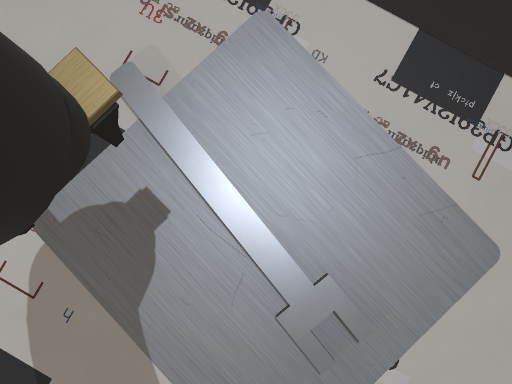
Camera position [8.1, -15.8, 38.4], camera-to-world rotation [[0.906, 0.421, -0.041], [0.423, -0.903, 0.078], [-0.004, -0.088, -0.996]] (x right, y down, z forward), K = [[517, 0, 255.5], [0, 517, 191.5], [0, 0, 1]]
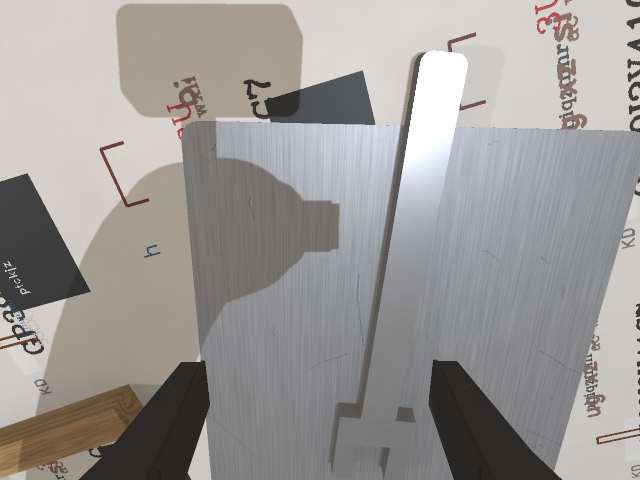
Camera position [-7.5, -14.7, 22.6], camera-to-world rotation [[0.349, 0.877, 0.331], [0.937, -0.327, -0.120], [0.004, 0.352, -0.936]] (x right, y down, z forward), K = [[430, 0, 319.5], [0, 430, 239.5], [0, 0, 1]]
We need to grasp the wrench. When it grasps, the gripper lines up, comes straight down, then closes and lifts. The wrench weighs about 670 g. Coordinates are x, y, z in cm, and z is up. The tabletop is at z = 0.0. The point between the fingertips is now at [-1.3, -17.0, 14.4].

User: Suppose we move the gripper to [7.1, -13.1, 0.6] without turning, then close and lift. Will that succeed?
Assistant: No

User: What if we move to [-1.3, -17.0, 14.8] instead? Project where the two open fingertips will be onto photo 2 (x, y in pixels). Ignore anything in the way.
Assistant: [203, 396] and [435, 395]

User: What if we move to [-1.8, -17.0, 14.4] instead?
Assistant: [198, 365] and [424, 365]

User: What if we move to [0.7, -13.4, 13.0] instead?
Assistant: [373, 365] and [567, 364]
